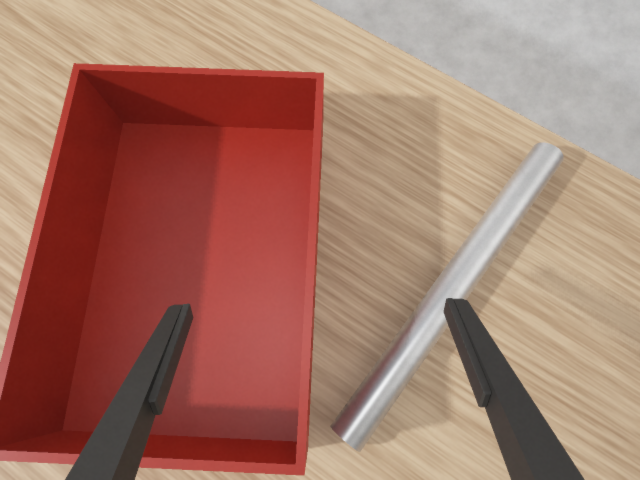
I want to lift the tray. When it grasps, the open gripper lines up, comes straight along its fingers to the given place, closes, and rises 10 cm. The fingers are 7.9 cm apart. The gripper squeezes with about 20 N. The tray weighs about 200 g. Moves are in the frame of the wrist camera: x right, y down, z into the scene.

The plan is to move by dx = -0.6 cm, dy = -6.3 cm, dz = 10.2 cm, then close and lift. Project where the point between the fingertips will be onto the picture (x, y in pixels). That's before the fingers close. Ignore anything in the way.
(307, 164)

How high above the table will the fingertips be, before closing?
4.2 cm

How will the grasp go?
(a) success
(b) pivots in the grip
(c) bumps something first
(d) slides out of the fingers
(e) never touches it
a
